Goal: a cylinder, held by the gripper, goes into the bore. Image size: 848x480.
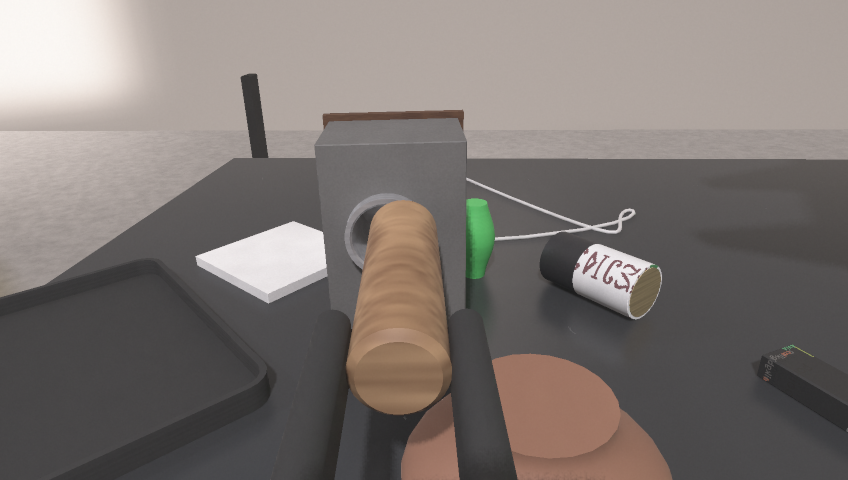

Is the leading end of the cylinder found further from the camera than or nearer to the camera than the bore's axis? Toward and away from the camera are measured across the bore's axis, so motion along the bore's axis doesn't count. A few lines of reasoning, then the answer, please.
Tip at [403, 229], bore at [387, 239]
Gap along the axis ≈ 6.2 mm
Pushed straight in, it lands at [403, 222]
Its miss has a component of 17.3 px nearer to the camera
Scale that way ≈ 2.64 px/mm
Offset = 17.3 / 2.64 = 6.6 mm
Answer: nearer
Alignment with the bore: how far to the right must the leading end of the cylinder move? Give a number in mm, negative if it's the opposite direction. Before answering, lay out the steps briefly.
Tip at [403, 229], bore at [387, 239]
Gap along the axis ≈ 6.2 mm
Pushed straight in, it lands at [403, 222]
Its miss has a component of 15.4 px to the right
Scale that way ≈ 2.86 px/mm
Offset = 15.4 / 2.86 = 5.4 mm
Answer: -5.4
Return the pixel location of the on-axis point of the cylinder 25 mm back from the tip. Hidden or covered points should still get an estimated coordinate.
[402, 261]
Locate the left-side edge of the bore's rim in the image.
[351, 237]
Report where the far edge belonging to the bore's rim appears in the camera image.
[385, 270]
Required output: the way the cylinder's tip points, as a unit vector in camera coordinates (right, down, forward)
[-0.02, -0.40, 0.92]
